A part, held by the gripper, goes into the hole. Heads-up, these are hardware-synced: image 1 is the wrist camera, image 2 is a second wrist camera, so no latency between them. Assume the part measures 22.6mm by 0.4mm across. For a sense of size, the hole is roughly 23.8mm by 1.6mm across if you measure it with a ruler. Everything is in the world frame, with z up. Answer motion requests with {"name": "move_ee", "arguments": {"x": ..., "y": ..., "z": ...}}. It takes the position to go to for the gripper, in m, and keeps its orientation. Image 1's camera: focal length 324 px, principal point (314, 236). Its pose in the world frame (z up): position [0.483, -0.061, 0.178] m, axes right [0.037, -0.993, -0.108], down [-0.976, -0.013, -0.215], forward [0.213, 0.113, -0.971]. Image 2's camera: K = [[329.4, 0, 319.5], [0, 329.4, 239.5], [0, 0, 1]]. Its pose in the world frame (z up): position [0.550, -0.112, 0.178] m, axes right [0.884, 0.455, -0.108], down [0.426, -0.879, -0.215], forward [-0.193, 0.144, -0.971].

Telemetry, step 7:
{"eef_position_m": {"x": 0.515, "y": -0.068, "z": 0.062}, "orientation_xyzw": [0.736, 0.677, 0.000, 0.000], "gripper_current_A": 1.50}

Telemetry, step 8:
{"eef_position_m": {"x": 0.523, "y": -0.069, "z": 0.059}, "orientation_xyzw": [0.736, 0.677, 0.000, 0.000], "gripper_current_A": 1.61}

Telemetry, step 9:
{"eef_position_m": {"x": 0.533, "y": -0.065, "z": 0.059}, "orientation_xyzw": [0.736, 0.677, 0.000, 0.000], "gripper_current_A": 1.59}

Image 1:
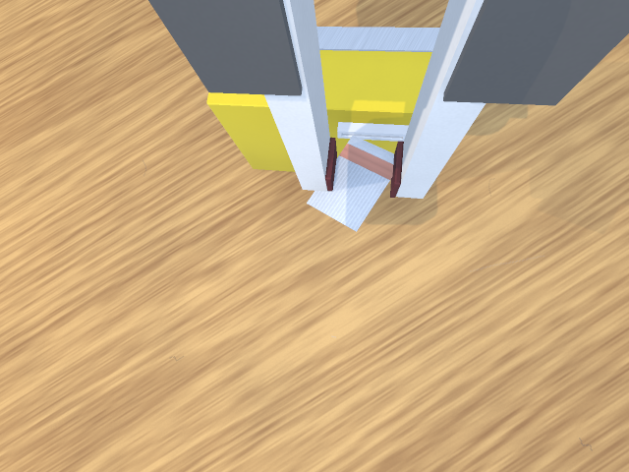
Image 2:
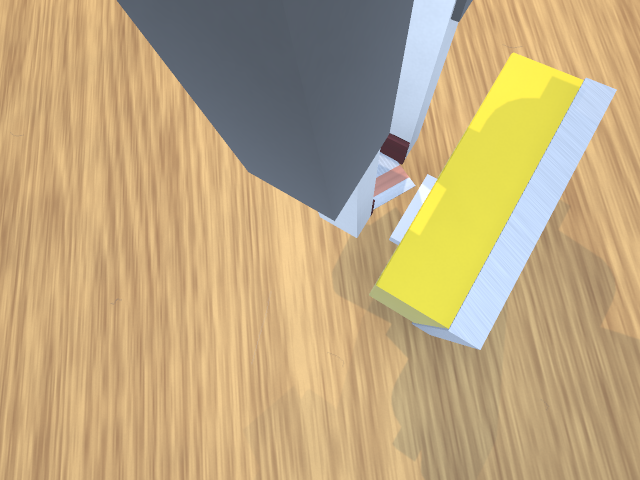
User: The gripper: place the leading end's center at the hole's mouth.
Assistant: {"name": "move_ee", "arguments": {"x": 0.540, "y": -0.063, "z": 0.055}}
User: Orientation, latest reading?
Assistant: [0.736, 0.677, 0.000, 0.000]
